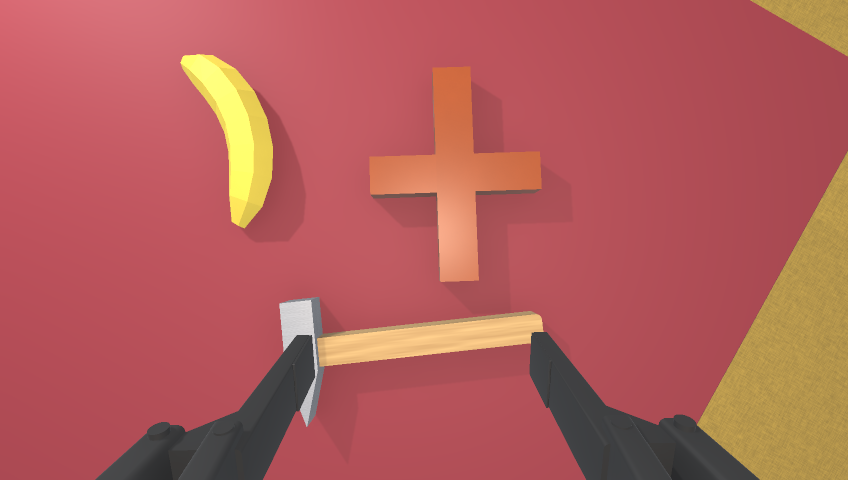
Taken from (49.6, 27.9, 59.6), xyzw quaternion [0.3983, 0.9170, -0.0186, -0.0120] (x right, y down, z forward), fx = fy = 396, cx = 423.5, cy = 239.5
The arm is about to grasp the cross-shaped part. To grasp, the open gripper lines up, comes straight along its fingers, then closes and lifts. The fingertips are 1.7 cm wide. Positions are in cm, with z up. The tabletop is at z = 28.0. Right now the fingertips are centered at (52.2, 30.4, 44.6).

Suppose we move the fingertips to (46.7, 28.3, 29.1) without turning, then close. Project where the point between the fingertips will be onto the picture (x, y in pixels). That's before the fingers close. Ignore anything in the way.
(450, 233)

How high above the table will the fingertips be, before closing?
1.1 cm

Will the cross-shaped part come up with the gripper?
Yes.
